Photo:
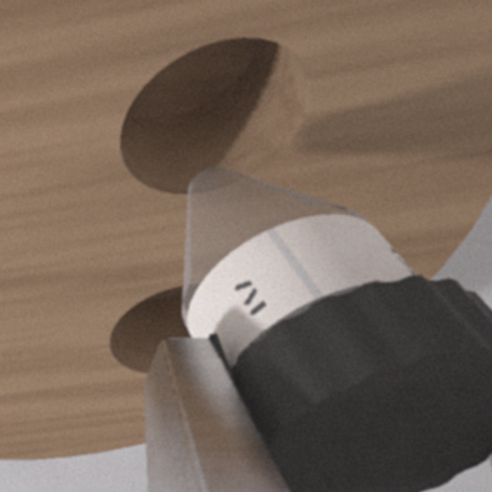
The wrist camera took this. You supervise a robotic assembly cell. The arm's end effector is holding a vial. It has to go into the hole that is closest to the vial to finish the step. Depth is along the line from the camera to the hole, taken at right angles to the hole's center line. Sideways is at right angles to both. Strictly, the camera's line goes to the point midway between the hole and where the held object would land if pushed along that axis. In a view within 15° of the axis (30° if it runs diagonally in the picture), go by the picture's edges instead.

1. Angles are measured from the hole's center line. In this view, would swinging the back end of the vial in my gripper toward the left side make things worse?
No
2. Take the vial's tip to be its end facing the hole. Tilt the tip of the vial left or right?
Right
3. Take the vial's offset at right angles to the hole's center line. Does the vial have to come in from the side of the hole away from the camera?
Yes
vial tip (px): x=208, y=184
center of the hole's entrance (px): x=212, y=122
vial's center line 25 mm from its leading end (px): x=277, y=283
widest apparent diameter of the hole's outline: 205 px
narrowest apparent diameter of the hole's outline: 137 px
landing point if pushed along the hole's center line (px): x=193, y=148
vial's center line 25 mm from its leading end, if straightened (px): x=254, y=291
